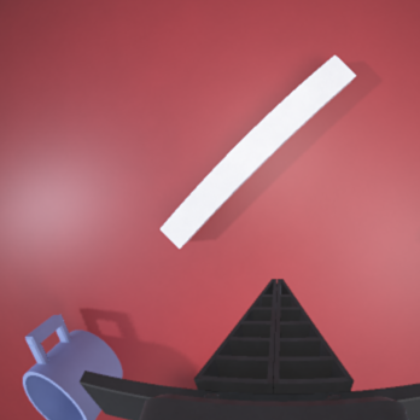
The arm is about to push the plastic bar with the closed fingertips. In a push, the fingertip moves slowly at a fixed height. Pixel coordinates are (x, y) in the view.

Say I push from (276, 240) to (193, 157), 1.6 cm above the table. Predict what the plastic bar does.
It slides, and turns clockwise by about 25° (seen from above).
